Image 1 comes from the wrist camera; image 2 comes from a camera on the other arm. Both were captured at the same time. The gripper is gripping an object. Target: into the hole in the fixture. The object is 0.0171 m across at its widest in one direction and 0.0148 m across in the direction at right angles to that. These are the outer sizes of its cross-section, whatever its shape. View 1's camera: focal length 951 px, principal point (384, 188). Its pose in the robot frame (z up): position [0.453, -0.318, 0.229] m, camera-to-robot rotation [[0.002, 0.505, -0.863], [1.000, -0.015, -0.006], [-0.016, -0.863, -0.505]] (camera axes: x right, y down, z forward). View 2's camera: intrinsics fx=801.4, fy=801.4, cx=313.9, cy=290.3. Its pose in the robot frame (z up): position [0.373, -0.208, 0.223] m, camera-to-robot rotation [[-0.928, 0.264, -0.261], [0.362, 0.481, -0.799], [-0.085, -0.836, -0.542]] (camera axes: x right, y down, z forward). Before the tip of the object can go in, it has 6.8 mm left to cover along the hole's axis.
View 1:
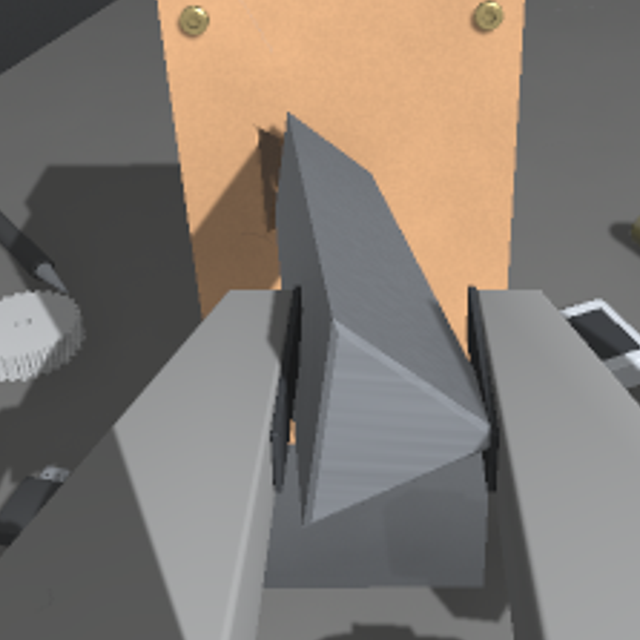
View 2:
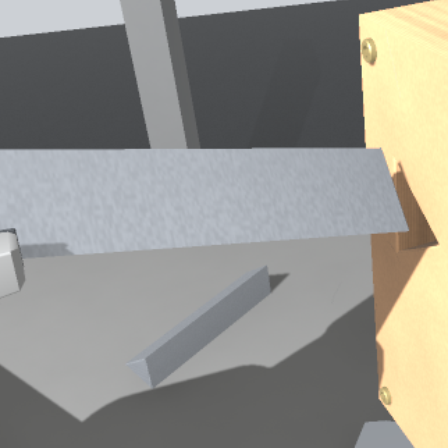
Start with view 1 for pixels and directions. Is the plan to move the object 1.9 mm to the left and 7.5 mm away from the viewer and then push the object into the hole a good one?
No. Swing the object's rear end 5° to the left and 17° away from the viewer, pivoting on its leading end. Twist it 10° anticlockwise, as seen from its rear end. Then make that move, and guide it straight in.
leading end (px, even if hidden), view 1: (311, 165)
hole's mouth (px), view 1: (297, 182)
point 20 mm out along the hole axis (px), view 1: (286, 247)
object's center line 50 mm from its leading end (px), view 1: (338, 266)
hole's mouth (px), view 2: (409, 218)
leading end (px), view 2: (383, 201)
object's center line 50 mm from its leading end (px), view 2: (120, 213)
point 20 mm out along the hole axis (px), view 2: (314, 244)
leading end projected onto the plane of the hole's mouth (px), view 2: (416, 193)
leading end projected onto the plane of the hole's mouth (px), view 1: (313, 146)
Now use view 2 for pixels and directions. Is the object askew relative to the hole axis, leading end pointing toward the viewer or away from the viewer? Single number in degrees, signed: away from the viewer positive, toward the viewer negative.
15
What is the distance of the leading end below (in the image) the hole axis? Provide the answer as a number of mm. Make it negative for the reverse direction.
-4.5
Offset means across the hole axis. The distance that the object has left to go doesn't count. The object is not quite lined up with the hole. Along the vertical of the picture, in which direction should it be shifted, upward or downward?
Downward
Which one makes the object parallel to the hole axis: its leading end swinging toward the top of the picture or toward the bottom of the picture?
up
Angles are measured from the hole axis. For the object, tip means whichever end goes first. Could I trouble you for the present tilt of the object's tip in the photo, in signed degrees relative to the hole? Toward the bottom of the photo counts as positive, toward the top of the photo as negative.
+9°
